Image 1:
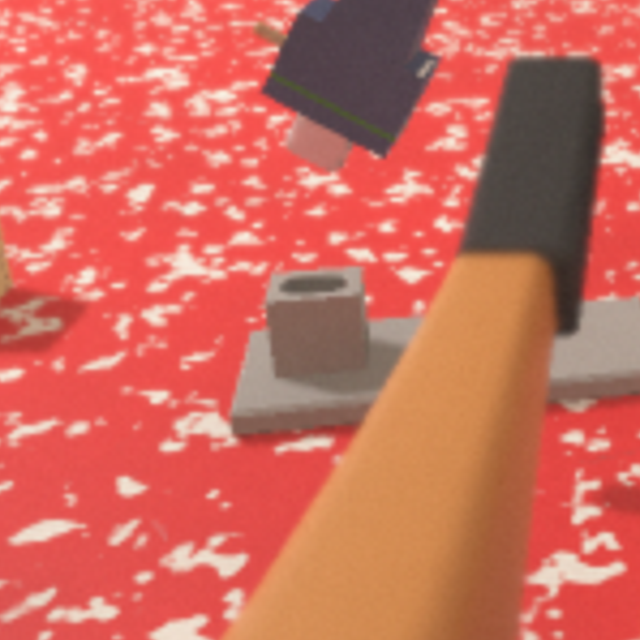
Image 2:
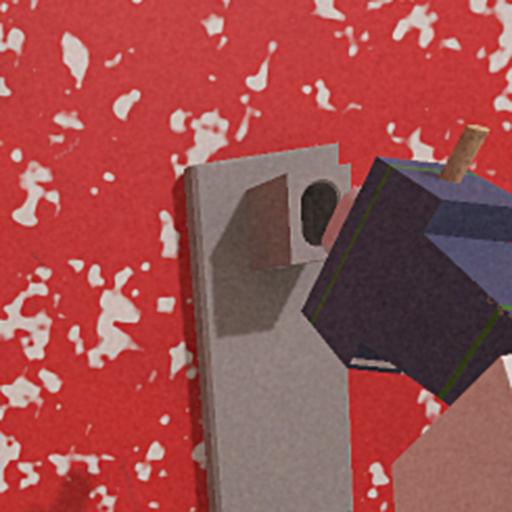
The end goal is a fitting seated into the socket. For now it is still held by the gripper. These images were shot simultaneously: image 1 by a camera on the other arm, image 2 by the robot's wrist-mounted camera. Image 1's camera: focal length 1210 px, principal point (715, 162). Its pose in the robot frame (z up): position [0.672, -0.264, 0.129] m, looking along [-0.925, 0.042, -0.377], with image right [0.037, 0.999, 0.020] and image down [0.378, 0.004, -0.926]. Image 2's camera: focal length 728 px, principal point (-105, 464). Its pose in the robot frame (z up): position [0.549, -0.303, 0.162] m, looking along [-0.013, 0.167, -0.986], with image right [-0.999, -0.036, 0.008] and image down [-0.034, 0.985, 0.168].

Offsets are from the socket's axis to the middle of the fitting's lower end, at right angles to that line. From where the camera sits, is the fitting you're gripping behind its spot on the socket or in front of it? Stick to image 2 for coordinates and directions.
In front
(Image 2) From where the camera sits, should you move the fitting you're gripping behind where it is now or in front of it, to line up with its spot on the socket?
Behind
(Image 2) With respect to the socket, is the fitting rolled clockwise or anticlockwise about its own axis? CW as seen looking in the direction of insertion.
Clockwise
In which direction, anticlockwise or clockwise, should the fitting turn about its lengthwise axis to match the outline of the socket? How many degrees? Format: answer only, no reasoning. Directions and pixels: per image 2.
14° anticlockwise
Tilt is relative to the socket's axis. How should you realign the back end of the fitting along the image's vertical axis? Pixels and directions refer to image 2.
Tilt it up
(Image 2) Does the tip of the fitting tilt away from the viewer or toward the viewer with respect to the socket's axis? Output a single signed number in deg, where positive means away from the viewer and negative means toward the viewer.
12
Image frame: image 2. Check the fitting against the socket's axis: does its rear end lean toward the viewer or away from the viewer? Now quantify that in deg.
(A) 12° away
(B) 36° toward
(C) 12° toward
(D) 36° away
C
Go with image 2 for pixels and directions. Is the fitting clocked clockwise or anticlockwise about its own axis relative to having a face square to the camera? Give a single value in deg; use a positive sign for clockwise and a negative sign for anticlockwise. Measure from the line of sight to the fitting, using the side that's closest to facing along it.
-28
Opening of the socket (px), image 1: (314, 283)
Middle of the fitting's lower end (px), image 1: (313, 155)
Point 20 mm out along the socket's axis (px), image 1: (303, 184)
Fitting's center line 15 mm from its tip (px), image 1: (349, 82)
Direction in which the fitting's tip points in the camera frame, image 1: [-0.51, 0.79, 0.35]
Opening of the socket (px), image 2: (320, 214)
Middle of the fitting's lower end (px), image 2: (348, 220)
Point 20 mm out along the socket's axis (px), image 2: (394, 192)
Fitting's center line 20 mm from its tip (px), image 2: (417, 280)
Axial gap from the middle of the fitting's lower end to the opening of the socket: 31 mm
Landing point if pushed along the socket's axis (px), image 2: (244, 247)
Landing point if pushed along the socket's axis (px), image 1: (331, 319)
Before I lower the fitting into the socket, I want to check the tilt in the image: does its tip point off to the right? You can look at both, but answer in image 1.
No
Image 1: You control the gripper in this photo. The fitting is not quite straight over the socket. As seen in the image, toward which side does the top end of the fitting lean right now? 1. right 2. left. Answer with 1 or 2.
1
